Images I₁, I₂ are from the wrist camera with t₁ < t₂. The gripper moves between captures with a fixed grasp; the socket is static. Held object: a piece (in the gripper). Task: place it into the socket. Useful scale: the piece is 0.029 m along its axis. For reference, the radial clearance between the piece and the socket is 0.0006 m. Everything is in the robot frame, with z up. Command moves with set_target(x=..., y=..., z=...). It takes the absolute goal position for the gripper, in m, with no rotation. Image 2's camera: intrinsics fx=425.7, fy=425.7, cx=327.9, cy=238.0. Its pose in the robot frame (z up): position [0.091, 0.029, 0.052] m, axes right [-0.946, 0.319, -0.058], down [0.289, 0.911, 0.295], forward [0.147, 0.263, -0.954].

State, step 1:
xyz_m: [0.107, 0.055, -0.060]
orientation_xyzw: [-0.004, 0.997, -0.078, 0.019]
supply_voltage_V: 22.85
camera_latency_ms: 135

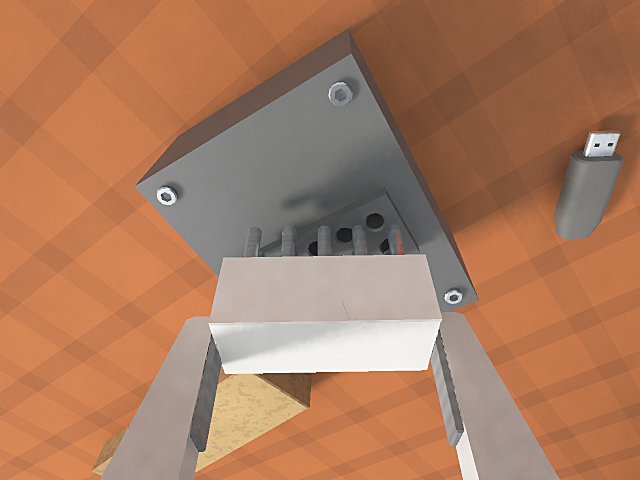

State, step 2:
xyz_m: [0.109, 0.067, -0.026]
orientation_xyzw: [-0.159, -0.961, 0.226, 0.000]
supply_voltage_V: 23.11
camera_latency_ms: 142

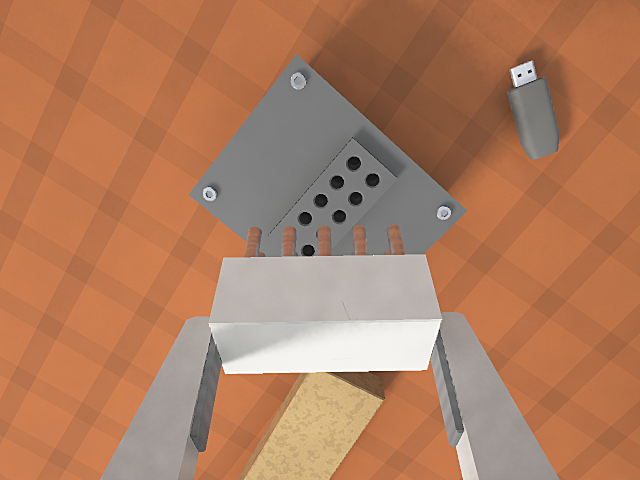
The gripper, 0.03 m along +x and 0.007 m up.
set_target(x=0.139, y=0.067, z=-0.019)
